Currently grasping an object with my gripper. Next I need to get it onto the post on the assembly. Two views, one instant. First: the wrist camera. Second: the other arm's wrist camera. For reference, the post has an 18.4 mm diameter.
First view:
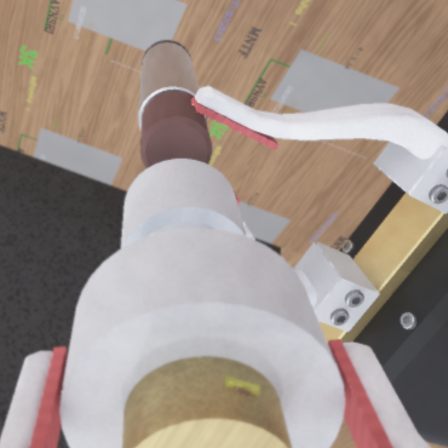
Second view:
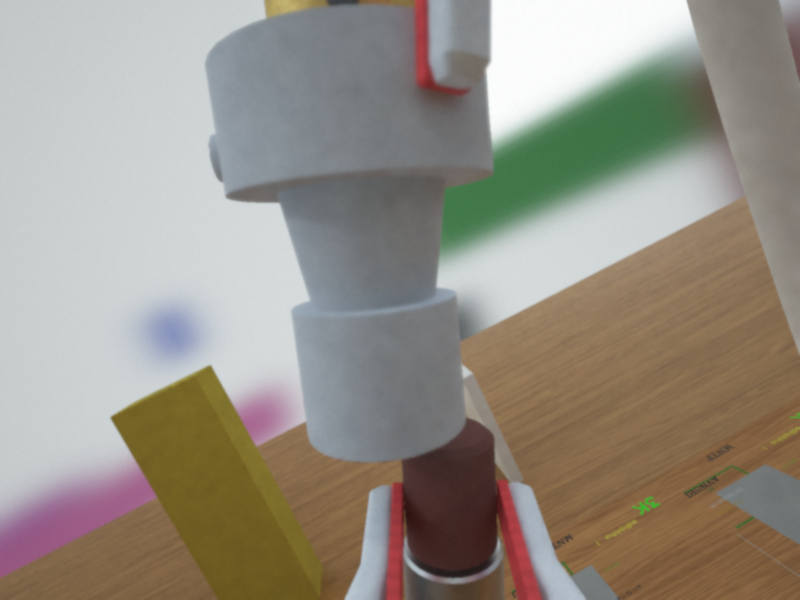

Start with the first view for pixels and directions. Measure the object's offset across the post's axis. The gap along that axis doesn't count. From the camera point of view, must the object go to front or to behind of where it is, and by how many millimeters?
To front, 13.0 mm
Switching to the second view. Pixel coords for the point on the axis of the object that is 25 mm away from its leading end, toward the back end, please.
[372, 285]
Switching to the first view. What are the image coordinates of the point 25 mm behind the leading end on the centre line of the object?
[186, 271]
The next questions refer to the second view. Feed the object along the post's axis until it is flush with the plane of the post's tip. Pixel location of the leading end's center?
[389, 450]
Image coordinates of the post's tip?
[446, 431]
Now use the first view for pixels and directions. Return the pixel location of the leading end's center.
[180, 208]
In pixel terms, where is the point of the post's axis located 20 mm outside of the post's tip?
[180, 188]
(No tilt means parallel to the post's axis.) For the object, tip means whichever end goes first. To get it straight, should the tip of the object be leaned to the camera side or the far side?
Lean it 3° to the far side.
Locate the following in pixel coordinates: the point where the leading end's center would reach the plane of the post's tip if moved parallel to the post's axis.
[179, 198]
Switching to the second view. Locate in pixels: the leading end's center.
[387, 422]
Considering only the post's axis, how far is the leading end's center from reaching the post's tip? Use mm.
5.3 mm
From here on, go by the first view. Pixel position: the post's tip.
[176, 152]
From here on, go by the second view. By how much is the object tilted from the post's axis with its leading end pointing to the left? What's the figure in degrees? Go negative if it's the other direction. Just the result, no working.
-2
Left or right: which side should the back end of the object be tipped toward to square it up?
Right
